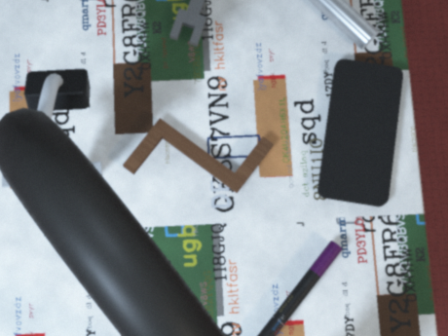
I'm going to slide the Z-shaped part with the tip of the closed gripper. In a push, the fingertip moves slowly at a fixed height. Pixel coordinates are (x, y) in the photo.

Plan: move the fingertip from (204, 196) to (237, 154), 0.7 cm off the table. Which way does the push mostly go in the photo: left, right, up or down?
up

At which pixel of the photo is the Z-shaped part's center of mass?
(198, 155)

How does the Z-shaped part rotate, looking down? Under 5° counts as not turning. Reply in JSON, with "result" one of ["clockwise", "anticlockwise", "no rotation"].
{"result": "anticlockwise"}
